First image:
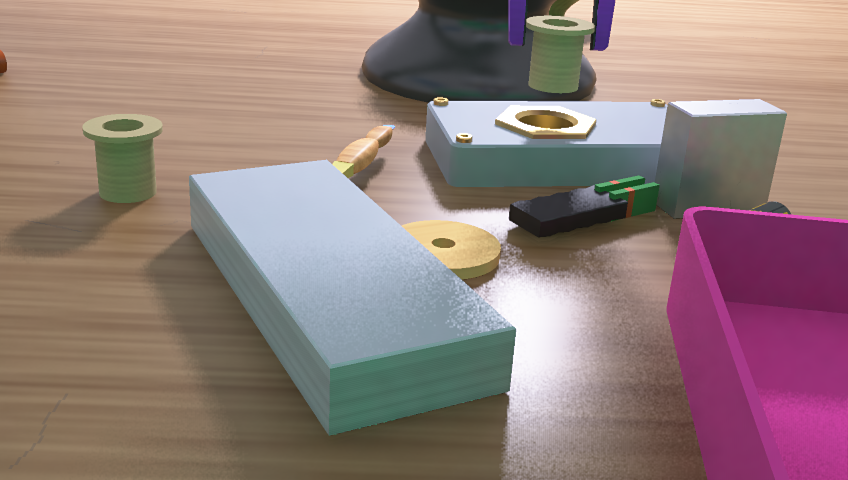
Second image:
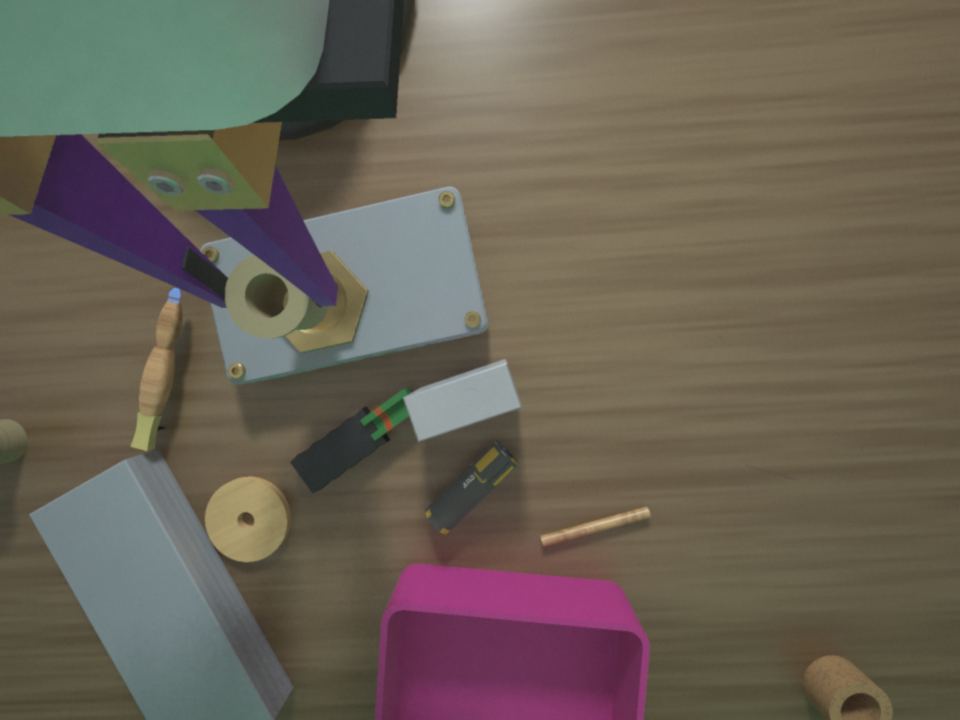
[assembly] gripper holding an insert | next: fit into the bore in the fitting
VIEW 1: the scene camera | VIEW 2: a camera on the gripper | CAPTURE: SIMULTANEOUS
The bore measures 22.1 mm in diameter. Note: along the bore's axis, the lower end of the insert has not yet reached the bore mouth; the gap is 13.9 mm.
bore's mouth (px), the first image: (546, 118)
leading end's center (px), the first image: (553, 86)
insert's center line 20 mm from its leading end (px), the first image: (558, 35)
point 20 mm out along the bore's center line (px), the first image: (552, 69)
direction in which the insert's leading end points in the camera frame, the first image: [-0.05, 0.91, 0.42]
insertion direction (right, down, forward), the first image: [-0.06, 0.91, 0.42]
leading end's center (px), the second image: (302, 303)
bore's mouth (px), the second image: (315, 301)
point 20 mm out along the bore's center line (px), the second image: (291, 296)
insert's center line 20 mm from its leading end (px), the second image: (274, 297)
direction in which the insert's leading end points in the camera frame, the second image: [0.04, -0.03, 1.00]
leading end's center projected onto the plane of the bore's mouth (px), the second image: (317, 306)
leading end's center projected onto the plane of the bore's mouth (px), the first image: (549, 120)
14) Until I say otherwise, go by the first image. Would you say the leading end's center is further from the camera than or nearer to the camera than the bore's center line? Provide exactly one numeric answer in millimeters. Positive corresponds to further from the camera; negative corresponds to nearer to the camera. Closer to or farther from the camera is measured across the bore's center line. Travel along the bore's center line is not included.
-1.7
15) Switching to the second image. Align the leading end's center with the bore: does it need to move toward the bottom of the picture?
no
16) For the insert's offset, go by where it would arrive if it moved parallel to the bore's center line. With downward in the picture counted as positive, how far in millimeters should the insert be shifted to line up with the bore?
-1.6 mm
